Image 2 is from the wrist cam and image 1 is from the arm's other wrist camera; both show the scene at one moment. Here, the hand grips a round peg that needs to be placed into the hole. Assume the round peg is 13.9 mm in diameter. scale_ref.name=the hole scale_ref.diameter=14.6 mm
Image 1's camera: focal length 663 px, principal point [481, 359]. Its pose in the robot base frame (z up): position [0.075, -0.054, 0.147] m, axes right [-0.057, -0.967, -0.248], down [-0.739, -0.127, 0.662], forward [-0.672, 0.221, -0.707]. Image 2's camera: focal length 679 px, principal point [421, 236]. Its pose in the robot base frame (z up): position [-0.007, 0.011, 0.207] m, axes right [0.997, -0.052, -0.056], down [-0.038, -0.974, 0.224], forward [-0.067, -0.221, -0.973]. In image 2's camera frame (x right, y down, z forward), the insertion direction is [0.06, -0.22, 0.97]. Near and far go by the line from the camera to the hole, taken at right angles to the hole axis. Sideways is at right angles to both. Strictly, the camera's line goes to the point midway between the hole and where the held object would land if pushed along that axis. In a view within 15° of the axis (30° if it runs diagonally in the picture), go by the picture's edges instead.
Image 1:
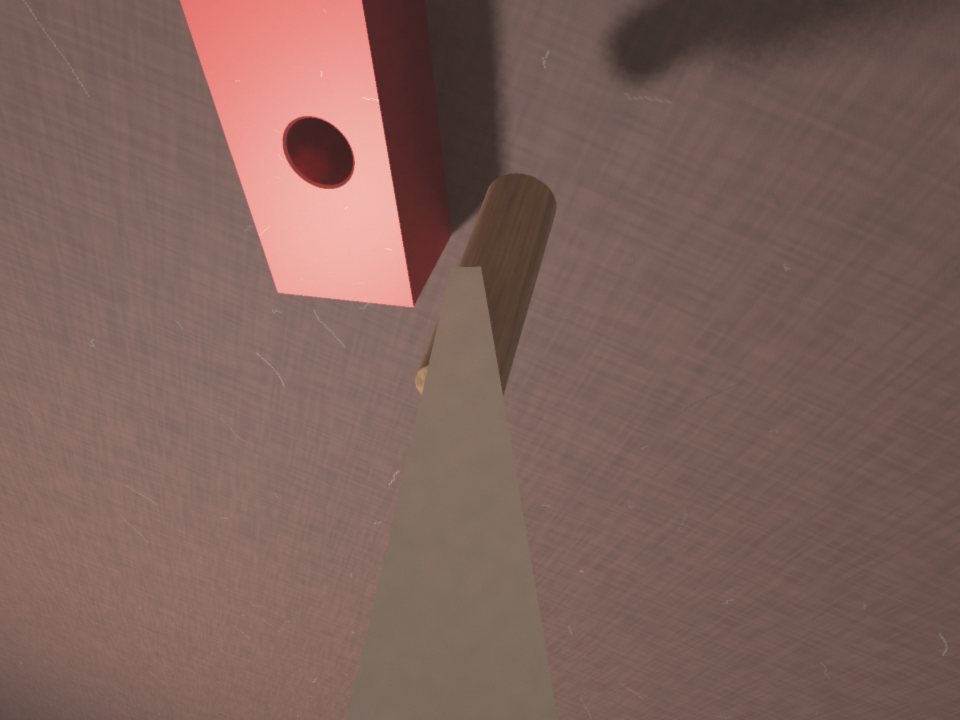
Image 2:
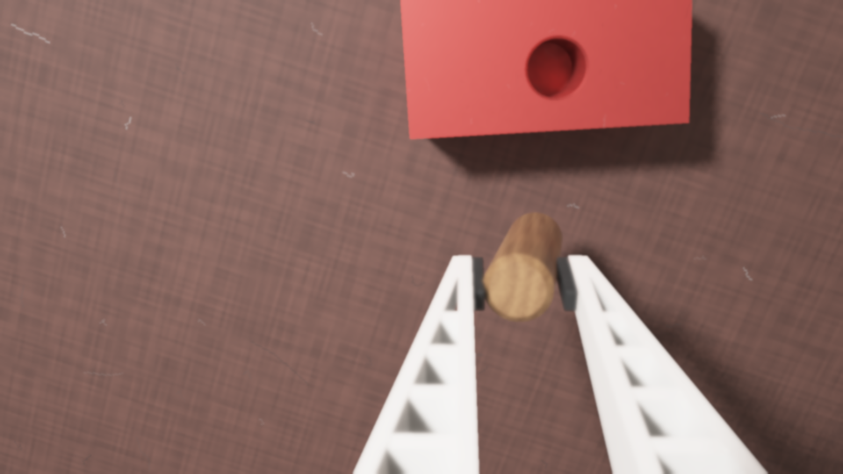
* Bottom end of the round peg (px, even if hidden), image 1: [522, 198]

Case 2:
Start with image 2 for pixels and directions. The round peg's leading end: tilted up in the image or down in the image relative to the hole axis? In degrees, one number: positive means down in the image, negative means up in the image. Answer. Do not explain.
0

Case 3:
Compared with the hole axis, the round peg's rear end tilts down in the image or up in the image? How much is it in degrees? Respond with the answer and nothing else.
0 degrees
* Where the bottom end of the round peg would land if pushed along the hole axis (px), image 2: [535, 236]
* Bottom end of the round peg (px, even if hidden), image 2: [535, 237]
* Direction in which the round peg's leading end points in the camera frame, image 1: [0.25, -0.78, 0.57]
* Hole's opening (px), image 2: [556, 68]
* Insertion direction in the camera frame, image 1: [0.25, -0.66, 0.71]
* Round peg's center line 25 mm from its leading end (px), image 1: [491, 291]
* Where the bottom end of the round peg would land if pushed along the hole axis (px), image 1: [523, 195]
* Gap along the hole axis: 1 mm

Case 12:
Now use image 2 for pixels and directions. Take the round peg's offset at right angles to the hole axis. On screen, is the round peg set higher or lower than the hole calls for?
lower

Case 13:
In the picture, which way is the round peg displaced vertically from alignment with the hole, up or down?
Down
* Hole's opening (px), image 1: [318, 153]
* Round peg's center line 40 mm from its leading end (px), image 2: [521, 279]

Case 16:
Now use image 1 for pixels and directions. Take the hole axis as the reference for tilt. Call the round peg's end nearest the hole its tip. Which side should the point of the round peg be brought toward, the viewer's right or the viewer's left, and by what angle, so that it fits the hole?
The viewer's right, 5°

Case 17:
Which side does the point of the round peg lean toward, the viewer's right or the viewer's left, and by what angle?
The viewer's left, 5°
